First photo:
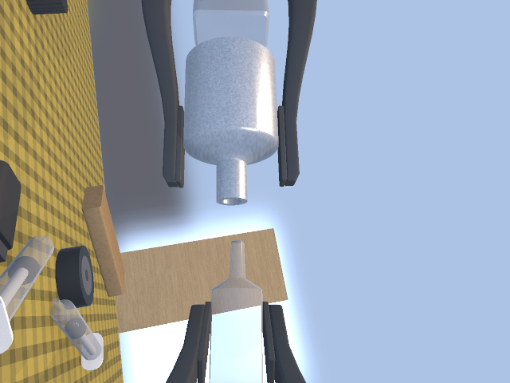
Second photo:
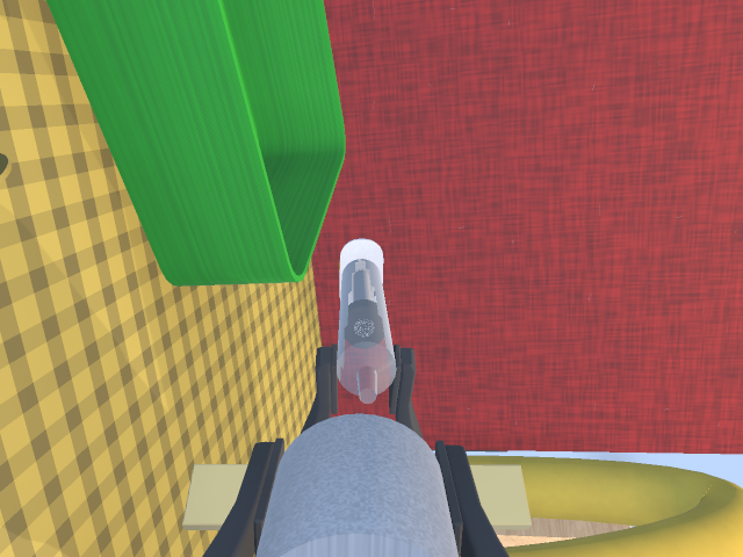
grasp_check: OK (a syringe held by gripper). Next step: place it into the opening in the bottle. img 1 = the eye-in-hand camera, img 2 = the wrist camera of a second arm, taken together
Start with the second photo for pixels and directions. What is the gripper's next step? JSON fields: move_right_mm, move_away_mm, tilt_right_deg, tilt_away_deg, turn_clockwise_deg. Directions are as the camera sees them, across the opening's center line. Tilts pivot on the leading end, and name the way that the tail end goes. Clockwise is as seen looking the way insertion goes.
{"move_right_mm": -1.5, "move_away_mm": 2.7, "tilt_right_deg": 1, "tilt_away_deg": 0, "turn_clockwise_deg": 0}
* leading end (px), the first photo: [237, 241]
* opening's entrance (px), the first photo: [231, 201]
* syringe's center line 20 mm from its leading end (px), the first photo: [236, 315]
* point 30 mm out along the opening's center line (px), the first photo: [232, 311]
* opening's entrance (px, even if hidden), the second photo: [360, 435]
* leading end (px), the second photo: [367, 396]
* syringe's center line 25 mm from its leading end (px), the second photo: [365, 349]
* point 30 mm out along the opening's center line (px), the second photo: [361, 369]
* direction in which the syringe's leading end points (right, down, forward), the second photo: [0.03, 0.27, -0.96]
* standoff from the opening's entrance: 11.1 mm
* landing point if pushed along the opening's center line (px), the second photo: [367, 423]
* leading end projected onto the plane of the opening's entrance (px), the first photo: [237, 203]
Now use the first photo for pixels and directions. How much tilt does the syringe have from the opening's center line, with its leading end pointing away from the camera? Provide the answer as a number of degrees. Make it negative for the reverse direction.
0
